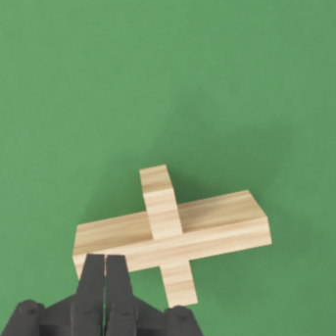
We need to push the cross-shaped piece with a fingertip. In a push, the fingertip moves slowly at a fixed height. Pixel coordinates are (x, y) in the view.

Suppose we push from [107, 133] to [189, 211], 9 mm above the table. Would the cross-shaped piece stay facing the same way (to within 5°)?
No.
